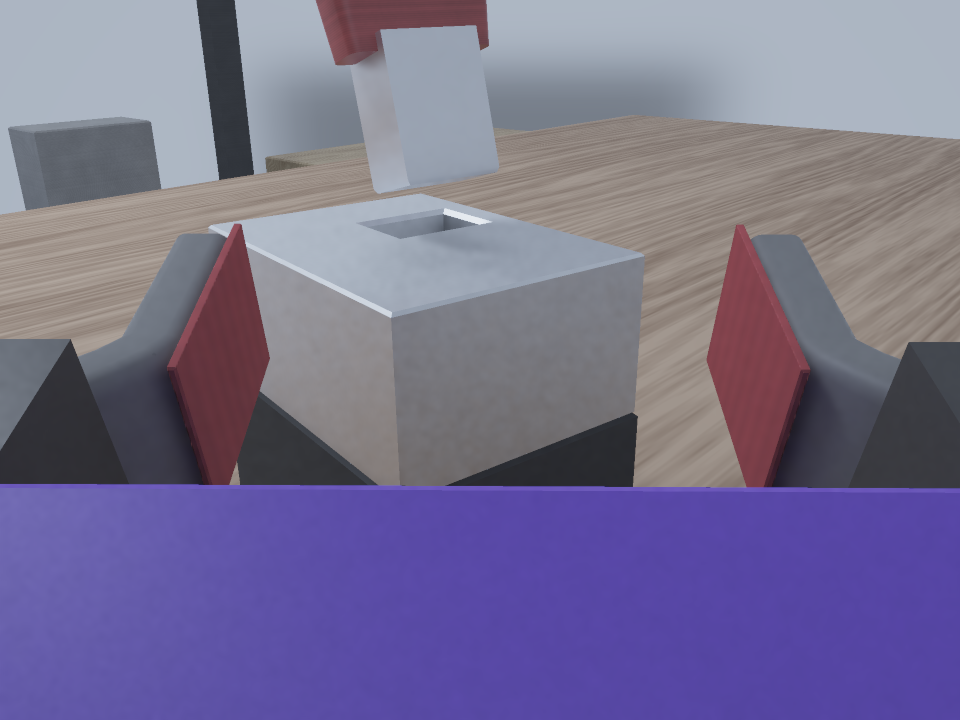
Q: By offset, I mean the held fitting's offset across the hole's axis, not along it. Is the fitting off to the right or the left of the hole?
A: It's off to the right.
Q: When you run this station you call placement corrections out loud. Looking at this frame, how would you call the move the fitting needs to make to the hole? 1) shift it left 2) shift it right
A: 1
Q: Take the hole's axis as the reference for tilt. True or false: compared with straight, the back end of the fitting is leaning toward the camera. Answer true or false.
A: false
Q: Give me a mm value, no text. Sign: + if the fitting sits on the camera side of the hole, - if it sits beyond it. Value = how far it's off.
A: 8
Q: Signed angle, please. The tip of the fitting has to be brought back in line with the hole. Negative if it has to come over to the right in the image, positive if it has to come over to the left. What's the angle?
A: 8°
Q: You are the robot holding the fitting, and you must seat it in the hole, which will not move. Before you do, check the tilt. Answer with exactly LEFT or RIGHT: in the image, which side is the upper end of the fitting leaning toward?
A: LEFT
